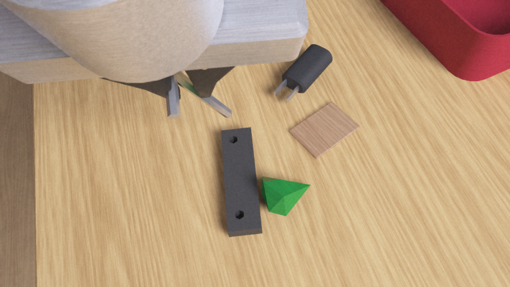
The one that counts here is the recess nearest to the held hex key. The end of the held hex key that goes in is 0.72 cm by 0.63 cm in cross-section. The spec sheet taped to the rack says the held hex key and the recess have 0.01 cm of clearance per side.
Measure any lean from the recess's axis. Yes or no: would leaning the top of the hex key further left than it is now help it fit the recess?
no
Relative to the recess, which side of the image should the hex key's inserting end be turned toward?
Left
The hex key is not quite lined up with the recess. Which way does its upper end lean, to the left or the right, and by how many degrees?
To the left, 20°
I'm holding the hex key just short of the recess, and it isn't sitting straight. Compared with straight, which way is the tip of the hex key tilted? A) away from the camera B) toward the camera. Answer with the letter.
A
